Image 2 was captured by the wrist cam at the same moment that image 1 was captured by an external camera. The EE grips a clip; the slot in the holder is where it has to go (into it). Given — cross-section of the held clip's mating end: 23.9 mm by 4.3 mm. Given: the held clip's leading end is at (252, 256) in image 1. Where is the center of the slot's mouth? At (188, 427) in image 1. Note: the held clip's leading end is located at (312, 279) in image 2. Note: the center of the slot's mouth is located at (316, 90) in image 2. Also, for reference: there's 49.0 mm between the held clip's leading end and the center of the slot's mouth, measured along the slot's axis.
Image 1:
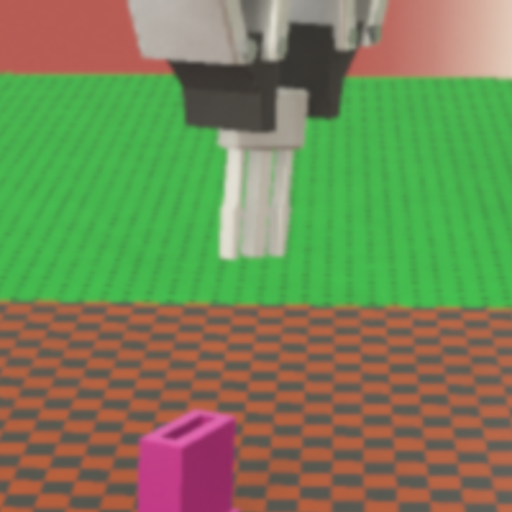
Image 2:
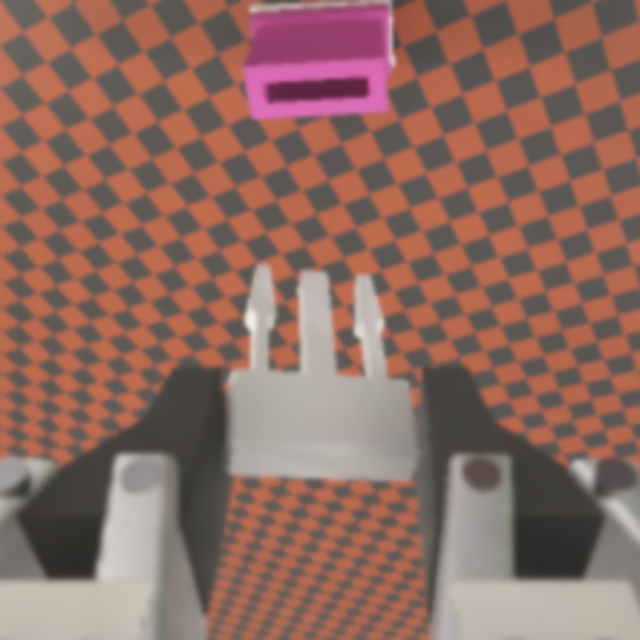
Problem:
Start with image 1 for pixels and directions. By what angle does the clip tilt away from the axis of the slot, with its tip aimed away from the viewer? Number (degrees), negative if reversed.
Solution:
-5.1
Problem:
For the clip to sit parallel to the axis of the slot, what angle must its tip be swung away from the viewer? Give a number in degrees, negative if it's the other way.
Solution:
5.1
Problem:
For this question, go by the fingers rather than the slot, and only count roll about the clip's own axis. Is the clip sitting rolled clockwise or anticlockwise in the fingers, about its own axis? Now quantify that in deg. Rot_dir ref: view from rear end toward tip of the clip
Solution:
Clockwise, 11.0°
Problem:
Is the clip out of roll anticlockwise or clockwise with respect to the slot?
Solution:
Clockwise
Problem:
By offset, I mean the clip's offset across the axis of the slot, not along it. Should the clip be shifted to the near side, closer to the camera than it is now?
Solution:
No
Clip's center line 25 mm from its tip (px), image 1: (260, 157)
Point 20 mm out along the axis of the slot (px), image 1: (191, 356)
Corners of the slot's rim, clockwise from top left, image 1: (158, 437), (200, 414), (217, 417), (176, 440)
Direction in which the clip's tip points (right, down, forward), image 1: [-0.08, 0.95, 0.31]
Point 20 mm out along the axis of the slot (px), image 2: (311, 128)
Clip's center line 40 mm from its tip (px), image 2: (323, 453)
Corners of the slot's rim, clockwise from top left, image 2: (262, 82), (369, 76), (370, 97), (265, 104)
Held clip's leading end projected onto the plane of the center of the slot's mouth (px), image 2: (324, 154)
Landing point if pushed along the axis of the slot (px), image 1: (244, 437)
